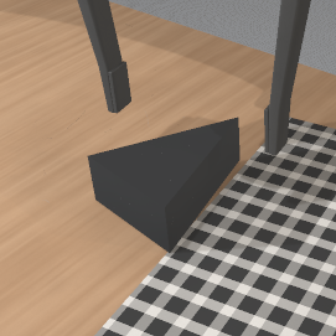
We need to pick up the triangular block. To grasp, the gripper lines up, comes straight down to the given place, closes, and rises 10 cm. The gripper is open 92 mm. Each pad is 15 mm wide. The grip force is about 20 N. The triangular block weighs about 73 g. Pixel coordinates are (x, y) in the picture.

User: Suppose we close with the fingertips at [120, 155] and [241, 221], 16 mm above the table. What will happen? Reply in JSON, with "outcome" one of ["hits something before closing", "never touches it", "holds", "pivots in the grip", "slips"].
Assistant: {"outcome": "holds"}
